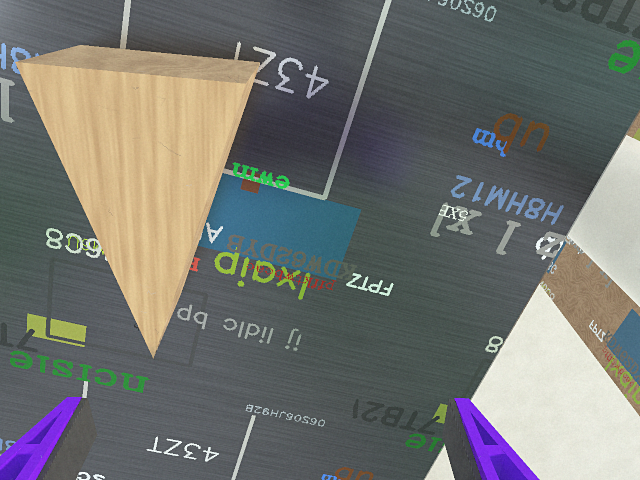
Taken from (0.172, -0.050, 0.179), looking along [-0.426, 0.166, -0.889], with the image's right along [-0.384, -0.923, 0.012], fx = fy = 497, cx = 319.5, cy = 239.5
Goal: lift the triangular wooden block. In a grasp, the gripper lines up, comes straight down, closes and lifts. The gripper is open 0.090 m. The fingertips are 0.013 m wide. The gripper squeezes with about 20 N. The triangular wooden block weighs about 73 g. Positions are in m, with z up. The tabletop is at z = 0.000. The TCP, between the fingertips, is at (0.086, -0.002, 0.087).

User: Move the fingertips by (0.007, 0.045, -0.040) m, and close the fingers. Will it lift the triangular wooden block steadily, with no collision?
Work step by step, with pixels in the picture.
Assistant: Open fingertips: (15, 349) and (283, 350)
Their height above the table: 0.047 m
Way in: clear.
Between the pads: nothing. They close 0.006 m short of it.
Answer: No

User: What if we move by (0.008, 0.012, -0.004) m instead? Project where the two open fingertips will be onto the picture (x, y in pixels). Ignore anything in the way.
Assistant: (42, 397) and (388, 399)
